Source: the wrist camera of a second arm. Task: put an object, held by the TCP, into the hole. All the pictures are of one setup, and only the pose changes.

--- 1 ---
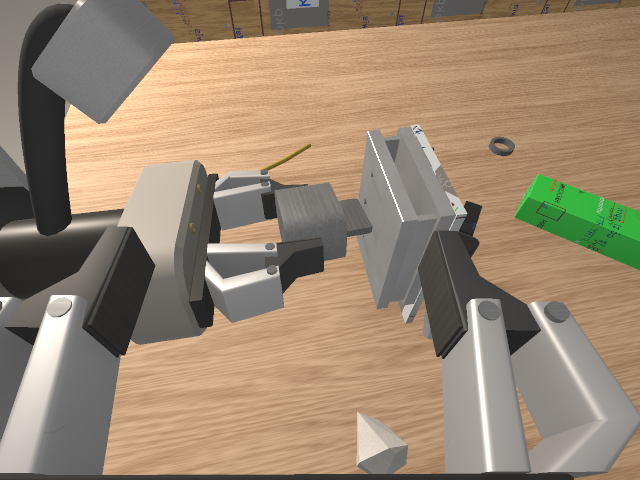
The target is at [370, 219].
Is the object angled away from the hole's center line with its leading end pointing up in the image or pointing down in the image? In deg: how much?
up, 3 degrees
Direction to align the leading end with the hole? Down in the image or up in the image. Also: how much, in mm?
down, 3 mm
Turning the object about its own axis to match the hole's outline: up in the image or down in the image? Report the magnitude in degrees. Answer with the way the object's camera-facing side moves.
down, 11 degrees
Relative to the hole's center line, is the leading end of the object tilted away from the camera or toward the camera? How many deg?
away, 4 degrees
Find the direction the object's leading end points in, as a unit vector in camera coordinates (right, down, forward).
[0.97, -0.17, 0.16]

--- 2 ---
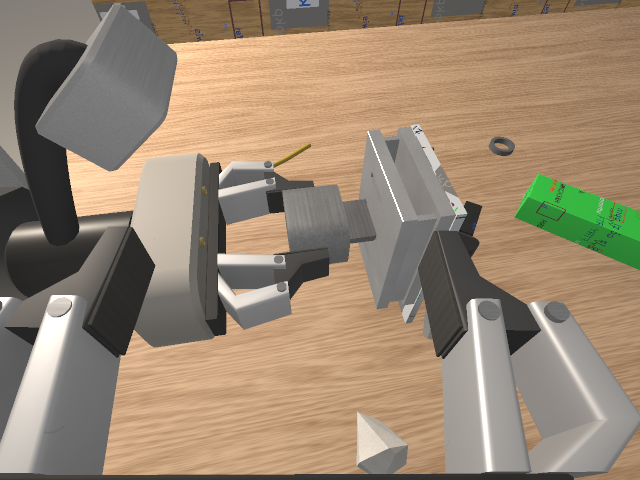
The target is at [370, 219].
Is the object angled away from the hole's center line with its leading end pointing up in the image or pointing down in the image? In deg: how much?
0 degrees
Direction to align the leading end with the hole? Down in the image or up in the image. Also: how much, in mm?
0 mm
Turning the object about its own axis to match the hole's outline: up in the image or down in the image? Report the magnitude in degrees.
0 degrees
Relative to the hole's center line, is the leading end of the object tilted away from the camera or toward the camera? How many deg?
0 degrees
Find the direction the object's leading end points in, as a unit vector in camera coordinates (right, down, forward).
[0.99, -0.12, 0.10]

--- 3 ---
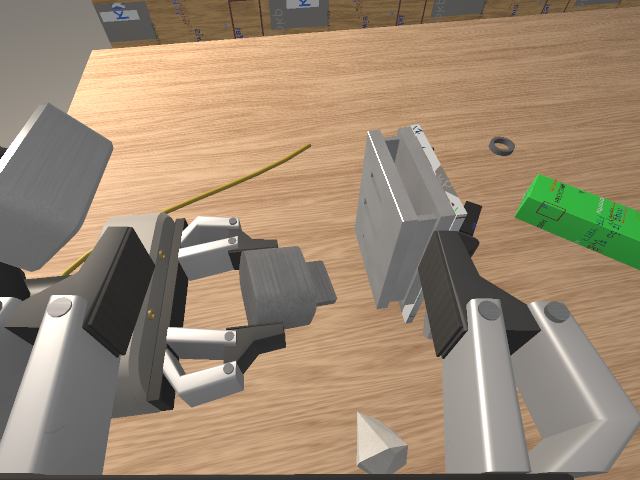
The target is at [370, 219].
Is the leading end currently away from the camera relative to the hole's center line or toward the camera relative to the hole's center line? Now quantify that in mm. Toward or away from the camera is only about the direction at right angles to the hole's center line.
away, 8 mm
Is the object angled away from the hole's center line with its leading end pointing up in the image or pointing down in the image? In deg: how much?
down, 1 degree
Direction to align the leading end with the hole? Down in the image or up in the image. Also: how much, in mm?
up, 32 mm
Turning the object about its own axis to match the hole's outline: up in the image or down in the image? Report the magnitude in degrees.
down, 1 degree
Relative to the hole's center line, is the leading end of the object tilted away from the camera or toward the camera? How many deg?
away, 17 degrees
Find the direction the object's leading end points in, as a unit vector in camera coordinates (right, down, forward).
[0.92, -0.08, 0.38]

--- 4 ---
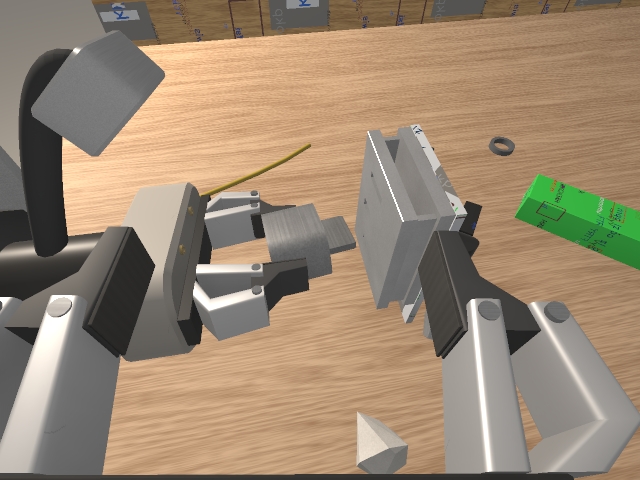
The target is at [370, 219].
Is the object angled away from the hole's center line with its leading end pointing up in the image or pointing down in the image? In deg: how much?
up, 6 degrees
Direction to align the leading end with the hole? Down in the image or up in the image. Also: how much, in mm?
up, 5 mm
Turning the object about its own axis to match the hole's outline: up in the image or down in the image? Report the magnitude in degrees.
down, 14 degrees
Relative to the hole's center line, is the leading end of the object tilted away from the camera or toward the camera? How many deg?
away, 1 degree
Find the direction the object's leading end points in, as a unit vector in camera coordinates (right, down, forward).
[0.96, -0.24, 0.12]

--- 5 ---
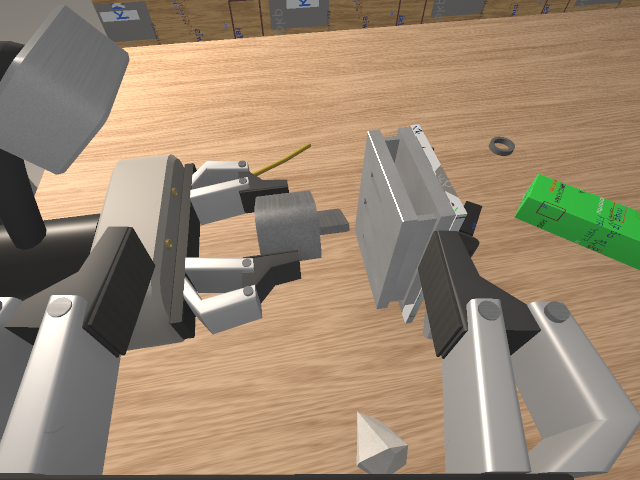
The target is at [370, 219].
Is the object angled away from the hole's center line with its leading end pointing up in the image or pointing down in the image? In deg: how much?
up, 1 degree
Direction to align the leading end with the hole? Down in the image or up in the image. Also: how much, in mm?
down, 2 mm
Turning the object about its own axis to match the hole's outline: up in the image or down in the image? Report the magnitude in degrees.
down, 31 degrees
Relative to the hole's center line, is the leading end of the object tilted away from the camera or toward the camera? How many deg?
toward, 1 degree
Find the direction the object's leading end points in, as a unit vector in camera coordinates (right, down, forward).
[0.99, -0.13, 0.09]

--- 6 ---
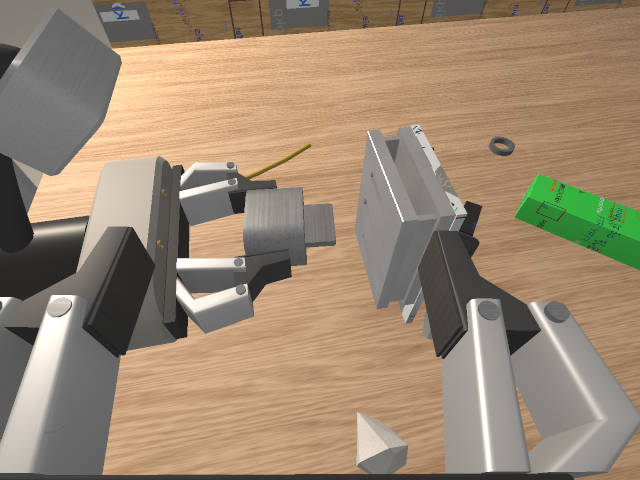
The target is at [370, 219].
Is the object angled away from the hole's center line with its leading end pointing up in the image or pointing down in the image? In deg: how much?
down, 3 degrees
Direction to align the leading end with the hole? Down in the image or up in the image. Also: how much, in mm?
0 mm
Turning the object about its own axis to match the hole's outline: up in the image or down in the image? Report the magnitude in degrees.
0 degrees
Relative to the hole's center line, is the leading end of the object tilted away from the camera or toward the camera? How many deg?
toward, 5 degrees
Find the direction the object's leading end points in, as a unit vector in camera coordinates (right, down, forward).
[1.00, -0.06, 0.01]

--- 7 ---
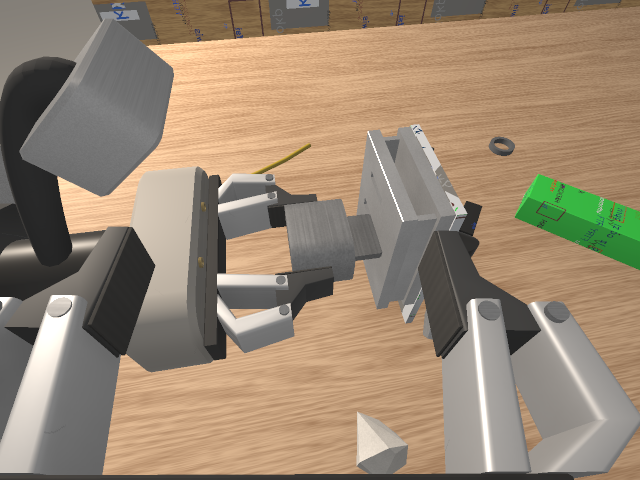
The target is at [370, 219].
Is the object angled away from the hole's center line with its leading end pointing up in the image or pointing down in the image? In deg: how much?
0 degrees
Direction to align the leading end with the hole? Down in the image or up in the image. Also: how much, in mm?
up, 9 mm
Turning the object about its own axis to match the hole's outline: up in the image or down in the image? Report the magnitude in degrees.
0 degrees
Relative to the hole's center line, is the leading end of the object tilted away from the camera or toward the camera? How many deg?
0 degrees
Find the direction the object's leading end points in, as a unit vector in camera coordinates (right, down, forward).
[0.99, -0.12, 0.10]

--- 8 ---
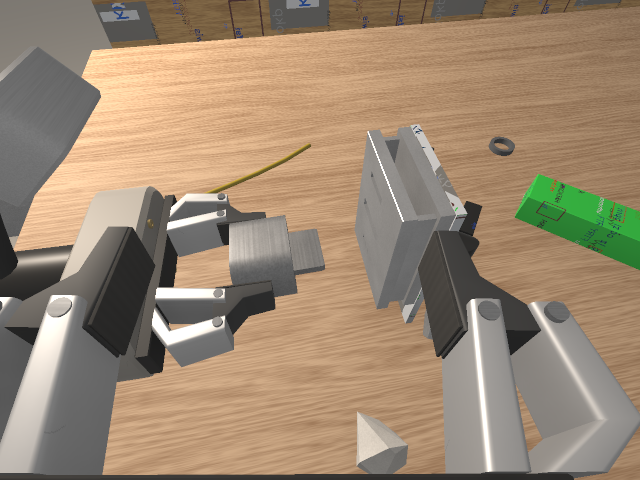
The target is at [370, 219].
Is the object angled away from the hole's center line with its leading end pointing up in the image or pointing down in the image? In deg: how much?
up, 2 degrees
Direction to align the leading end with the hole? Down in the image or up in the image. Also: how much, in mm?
up, 13 mm
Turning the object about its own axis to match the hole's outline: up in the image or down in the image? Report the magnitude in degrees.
down, 4 degrees
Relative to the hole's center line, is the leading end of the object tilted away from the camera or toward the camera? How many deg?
toward, 2 degrees
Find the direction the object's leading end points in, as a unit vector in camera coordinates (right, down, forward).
[0.98, -0.16, 0.07]
